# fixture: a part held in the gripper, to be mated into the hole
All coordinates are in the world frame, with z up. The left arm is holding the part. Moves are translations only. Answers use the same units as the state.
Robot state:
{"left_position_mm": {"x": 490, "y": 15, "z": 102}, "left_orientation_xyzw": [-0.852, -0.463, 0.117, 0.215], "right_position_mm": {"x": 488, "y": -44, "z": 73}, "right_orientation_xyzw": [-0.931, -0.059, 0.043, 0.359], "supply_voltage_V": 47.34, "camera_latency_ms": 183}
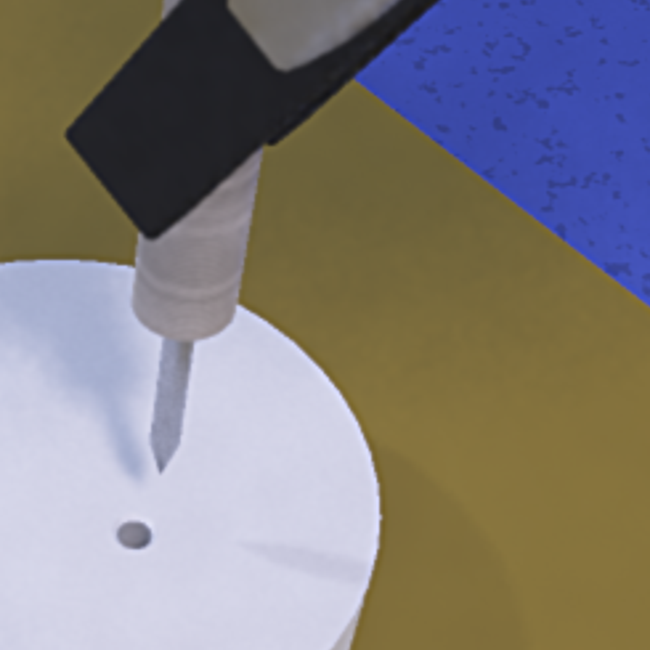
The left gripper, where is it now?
{"x": 490, "y": 15, "z": 102}
